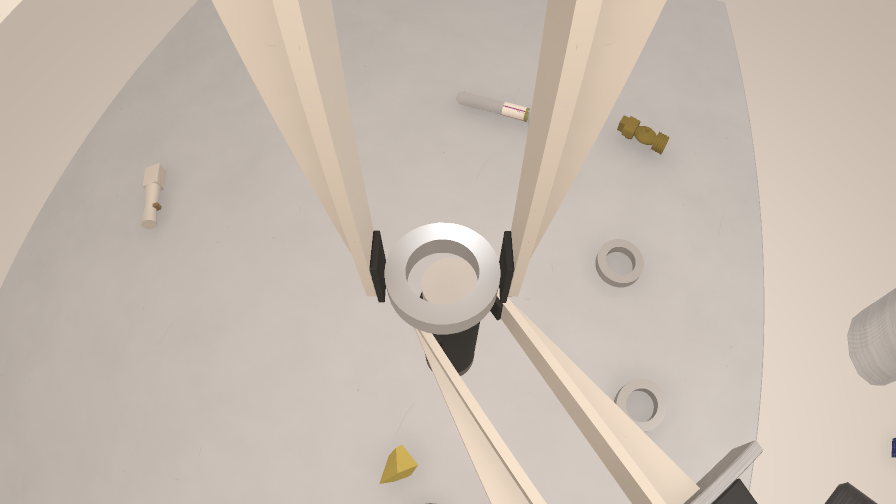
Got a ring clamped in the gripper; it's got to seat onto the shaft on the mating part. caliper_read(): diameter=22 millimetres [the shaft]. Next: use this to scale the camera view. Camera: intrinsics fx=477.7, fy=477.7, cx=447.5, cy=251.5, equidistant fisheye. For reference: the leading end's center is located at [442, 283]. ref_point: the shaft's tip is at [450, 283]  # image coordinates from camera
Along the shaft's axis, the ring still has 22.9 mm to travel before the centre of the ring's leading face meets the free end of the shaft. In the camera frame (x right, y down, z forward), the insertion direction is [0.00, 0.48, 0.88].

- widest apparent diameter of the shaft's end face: 59 px
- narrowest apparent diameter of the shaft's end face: 53 px
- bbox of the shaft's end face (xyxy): [421, 257, 480, 311]
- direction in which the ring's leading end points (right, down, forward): [0.00, 0.52, 0.86]
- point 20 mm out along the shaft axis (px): [451, 258]
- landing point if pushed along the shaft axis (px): [443, 309]

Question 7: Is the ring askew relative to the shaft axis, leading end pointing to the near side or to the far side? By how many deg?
3 degrees to the near side

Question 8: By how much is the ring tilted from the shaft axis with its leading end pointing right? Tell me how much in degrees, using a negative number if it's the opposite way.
0

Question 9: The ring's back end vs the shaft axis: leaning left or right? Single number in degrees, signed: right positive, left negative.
0

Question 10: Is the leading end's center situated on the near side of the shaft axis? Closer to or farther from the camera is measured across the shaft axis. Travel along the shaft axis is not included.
yes

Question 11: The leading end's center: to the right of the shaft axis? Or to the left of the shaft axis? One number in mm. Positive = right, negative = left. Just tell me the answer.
-2.9

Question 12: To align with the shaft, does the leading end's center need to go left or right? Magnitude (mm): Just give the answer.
2.9 mm right
